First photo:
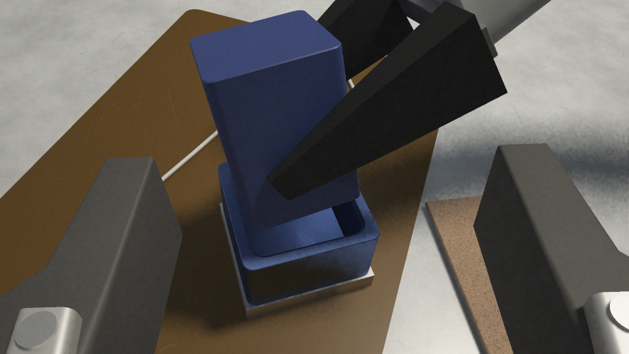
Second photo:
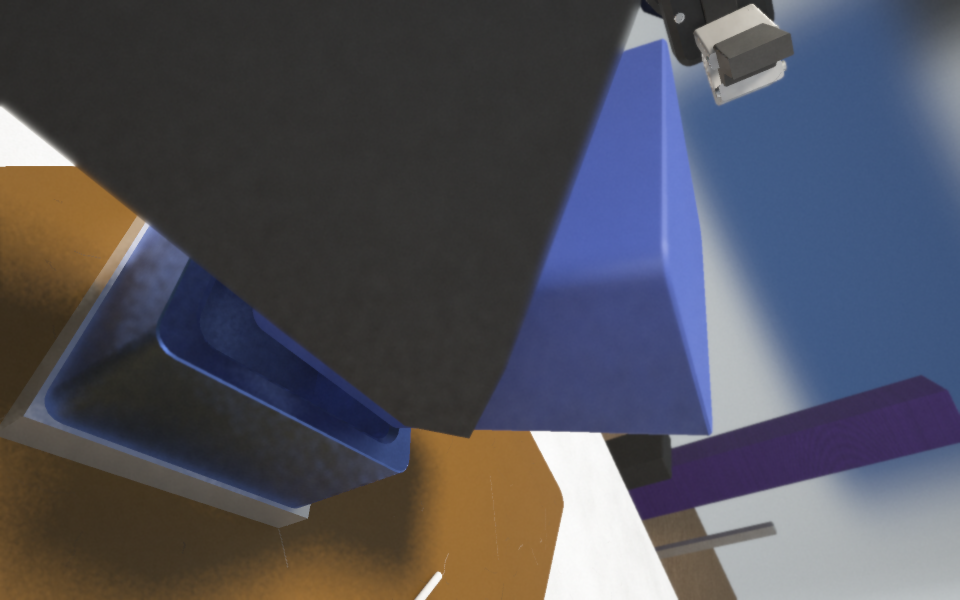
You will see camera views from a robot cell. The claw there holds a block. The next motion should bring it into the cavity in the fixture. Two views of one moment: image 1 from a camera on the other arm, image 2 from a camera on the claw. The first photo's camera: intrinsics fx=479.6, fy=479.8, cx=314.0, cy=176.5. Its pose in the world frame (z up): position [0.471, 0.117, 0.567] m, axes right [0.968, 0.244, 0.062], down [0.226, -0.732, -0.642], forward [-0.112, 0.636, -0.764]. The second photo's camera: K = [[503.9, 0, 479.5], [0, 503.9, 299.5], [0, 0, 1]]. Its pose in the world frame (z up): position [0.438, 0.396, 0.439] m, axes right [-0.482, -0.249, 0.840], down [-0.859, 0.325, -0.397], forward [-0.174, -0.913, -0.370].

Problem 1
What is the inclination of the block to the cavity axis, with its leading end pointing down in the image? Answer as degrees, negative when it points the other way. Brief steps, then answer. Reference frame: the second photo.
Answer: Leading end at (373, 287)
50 mm back along its center line: (546, 263)
If it were straight, that would be at (535, 201)
The difference has a component of 58.8 px down in the image
At about 4.33 px/mm, that's 58.8 / 4.33 = 13.6 mm
Its back end leans asin(13.6 / 50) = 16° that way, so its leading end points up in the image
Answer: -16

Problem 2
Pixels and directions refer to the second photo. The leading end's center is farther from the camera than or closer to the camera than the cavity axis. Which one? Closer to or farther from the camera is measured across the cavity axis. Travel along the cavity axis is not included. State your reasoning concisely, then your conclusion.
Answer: The second photo: leading end at (373, 287), cavity at (330, 302)
The first photo: leading end at (292, 183), cavity at (295, 198)
Let g be the gap along the axis, d the offset away from the second photo's camera, and s the offset downward in the second photo
s ≈ 1.8 mm
In the second photo it looks 11.9 mm out along the axis: 0.8 g + 0.6 d = 11.9
In the first photo it looks 8.0 mm out along the axis: 0.61 g - 0.76 d + 0.22 s = 8.0
Solving: g = 14.0 mm, d = 1.2 mm
Answer: Farther

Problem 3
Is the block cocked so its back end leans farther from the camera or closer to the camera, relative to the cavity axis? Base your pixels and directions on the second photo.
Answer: Closer

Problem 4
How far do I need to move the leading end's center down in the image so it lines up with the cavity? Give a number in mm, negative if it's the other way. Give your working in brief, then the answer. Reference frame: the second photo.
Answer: Leading end at (373, 287), cavity at (330, 302)
Gap along the axis ≈ 13.9 mm
Pushed straight in, it lands at (336, 307)
Its miss has a component of 6.5 px down in the image
Scale that way ≈ 3.59 px/mm
Offset = 6.5 / 3.59 = 1.8 mm
Answer: -1.8
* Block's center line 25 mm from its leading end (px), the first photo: (283, 145)
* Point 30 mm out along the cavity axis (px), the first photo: (297, 163)
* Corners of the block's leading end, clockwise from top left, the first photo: (230, 171), (325, 142), (363, 197), (250, 235)
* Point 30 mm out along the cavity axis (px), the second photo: (415, 257)
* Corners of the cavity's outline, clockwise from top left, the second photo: (268, 165), (404, 286), (393, 443), (198, 332)
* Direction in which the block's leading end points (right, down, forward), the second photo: [-0.88, 0.10, 0.46]
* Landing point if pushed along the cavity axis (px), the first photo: (291, 199)
